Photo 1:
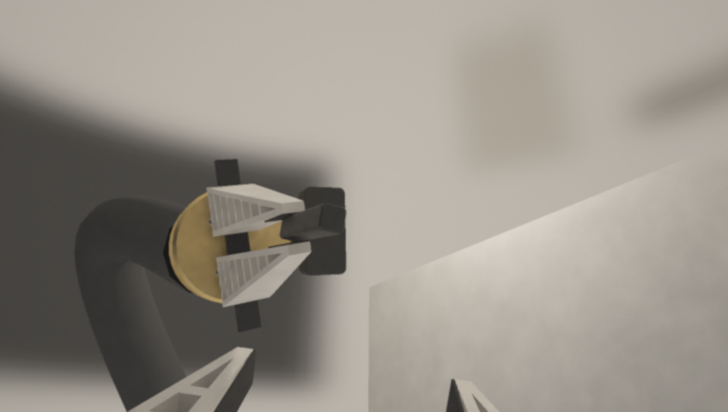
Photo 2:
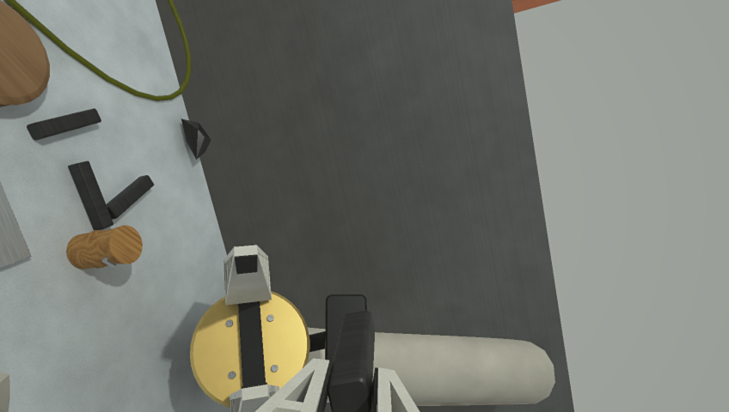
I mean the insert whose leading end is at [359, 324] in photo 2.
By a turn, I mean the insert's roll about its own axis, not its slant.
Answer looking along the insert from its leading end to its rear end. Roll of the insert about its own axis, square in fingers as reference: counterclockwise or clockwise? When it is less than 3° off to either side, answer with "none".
clockwise
